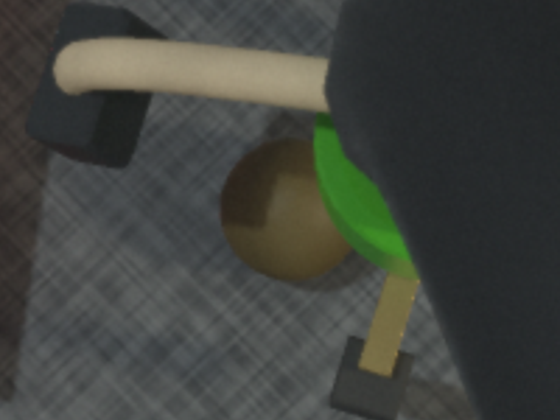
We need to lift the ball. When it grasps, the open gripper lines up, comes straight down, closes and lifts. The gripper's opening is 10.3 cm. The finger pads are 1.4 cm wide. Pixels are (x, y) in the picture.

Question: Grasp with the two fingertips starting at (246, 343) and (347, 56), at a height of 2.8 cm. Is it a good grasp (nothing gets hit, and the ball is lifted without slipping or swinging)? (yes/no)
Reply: yes
